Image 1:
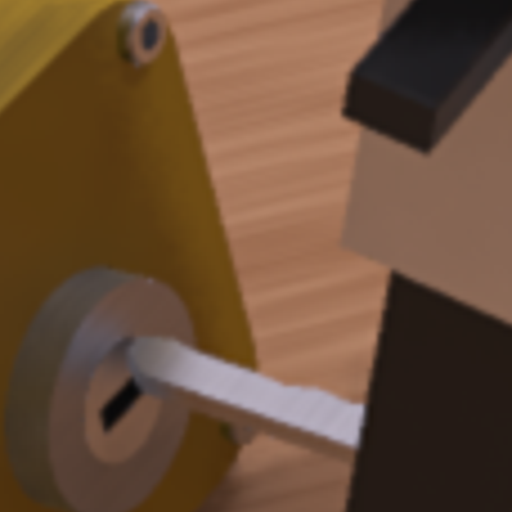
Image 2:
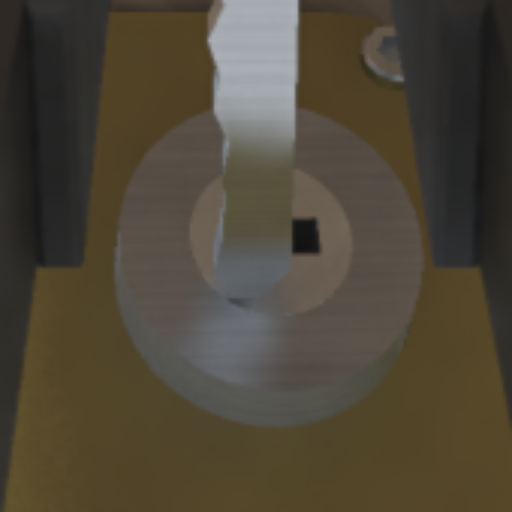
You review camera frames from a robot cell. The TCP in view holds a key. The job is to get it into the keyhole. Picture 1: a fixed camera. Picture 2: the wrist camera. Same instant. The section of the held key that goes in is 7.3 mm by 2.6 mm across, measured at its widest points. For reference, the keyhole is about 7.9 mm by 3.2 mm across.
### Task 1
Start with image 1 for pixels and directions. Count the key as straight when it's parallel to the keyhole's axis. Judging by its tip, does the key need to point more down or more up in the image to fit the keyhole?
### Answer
down

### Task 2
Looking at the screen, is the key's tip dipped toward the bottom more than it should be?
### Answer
No

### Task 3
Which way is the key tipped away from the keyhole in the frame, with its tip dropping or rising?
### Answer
rising

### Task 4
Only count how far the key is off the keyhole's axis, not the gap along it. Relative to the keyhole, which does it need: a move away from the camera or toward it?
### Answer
away

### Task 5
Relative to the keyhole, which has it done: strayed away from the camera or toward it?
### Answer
toward

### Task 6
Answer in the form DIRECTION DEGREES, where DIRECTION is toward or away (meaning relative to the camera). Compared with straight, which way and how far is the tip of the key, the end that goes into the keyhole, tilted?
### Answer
toward 11

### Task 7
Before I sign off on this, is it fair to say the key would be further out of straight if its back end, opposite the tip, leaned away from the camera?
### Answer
Yes

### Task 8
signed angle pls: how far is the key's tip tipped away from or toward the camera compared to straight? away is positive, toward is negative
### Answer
-11°

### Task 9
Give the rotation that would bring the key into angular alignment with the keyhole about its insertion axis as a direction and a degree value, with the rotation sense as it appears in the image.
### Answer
anticlockwise 4 deg

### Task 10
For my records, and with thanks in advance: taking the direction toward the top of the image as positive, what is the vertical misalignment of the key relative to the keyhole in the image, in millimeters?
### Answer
+4.8 mm

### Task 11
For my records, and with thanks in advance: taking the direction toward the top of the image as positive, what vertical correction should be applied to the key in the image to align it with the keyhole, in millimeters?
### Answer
-4.8 mm
